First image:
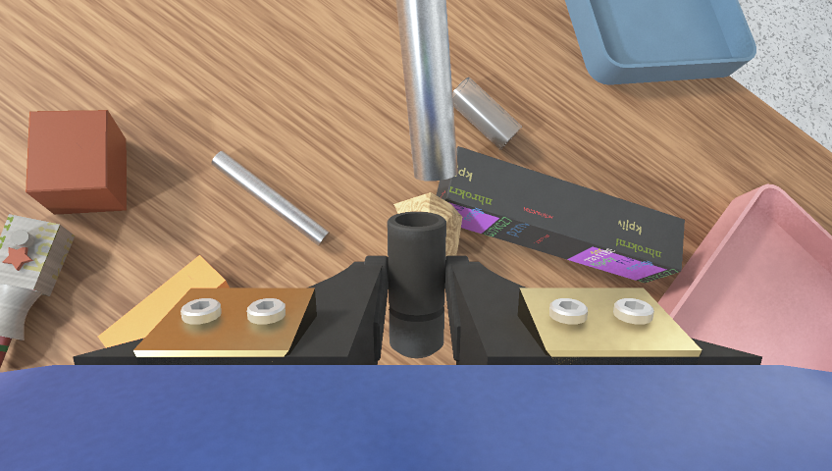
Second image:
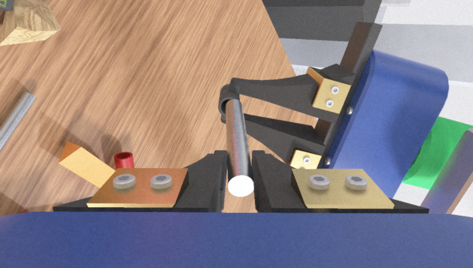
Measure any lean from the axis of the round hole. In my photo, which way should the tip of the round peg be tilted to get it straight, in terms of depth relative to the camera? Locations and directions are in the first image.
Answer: Toward the camera
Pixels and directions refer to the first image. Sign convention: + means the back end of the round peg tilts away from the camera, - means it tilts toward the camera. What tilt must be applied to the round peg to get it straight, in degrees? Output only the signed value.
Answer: +3.6
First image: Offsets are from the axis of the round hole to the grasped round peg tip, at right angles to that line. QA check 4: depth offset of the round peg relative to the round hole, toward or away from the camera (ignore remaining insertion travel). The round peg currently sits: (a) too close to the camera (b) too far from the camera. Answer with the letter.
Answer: a
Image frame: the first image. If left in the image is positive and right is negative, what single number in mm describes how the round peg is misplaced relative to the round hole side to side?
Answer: -4.1 mm
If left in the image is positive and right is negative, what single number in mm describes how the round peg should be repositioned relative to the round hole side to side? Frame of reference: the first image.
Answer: +4.1 mm
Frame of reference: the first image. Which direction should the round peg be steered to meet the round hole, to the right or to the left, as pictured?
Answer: It should be steered to the left.
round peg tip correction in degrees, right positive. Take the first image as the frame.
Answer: -5.6
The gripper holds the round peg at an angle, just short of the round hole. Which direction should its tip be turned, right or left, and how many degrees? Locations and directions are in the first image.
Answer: Left, 5.6 degrees
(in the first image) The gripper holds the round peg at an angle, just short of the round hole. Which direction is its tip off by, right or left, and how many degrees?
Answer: Right, 5.6 degrees
